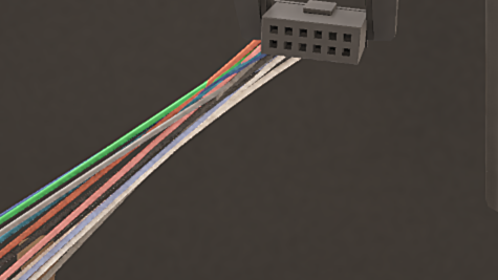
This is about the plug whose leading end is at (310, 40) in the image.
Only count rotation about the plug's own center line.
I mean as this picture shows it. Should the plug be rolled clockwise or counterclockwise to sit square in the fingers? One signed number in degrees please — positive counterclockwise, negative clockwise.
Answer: 6

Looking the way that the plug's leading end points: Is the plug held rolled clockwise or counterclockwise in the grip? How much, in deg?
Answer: counterclockwise, 6°

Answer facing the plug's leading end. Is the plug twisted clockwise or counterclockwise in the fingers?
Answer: clockwise

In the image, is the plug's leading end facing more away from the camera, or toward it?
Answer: toward
